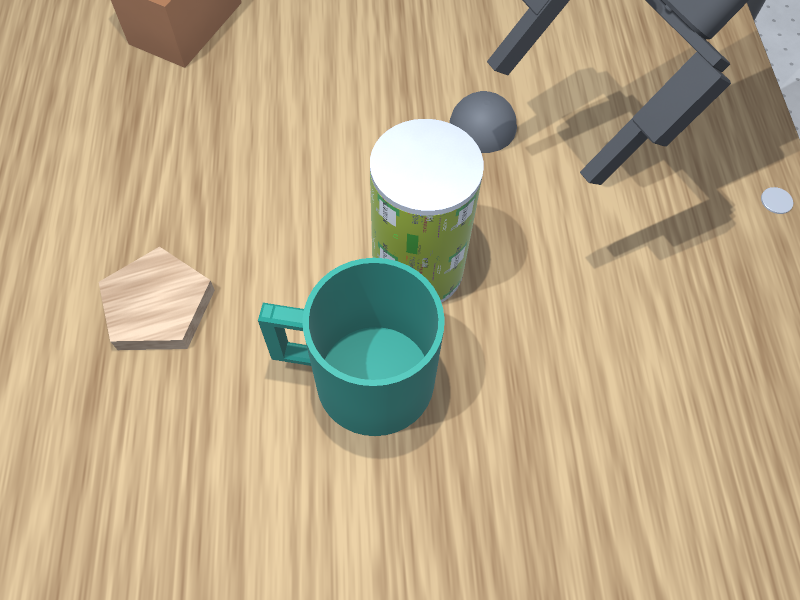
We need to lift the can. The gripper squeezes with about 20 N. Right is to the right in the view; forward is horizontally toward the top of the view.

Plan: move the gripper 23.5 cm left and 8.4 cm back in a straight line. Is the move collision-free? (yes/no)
no
